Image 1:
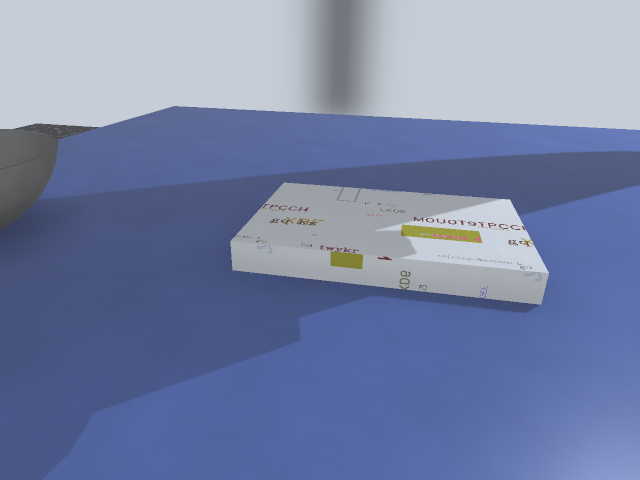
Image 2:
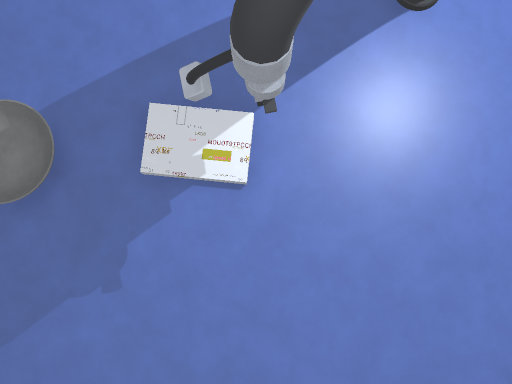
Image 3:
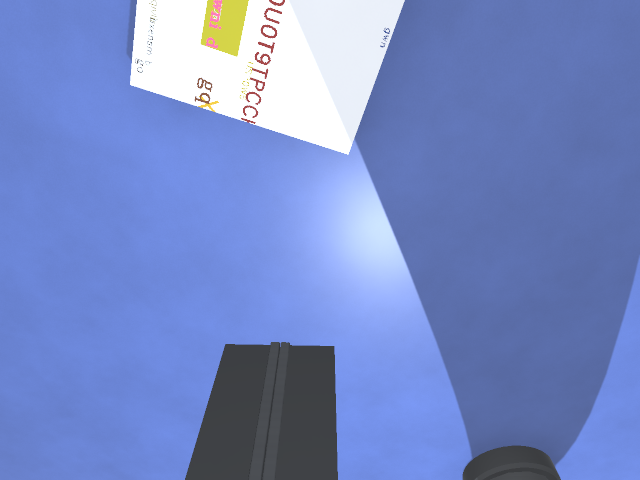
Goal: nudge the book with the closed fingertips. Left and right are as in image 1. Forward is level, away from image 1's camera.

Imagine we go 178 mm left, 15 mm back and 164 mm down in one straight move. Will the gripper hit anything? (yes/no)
yes
